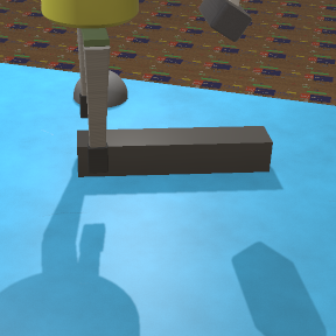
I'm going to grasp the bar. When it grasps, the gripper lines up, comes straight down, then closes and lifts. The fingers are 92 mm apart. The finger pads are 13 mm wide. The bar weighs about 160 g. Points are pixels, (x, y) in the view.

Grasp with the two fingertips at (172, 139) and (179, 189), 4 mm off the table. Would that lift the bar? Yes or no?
Yes
